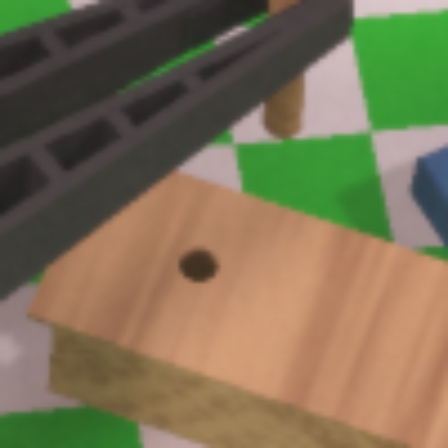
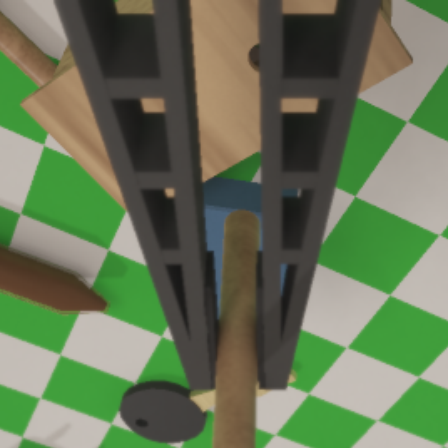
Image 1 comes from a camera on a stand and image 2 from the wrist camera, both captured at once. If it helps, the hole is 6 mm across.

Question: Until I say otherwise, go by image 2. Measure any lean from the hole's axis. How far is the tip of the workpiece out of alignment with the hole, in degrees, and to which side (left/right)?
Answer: 5.6 degrees, left

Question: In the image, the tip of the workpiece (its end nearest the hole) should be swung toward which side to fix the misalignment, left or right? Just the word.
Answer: right

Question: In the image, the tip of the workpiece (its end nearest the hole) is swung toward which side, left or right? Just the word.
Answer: left

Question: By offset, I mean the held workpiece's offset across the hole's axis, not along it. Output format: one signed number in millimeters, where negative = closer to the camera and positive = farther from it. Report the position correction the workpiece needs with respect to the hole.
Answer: -11.6

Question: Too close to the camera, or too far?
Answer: Too far.
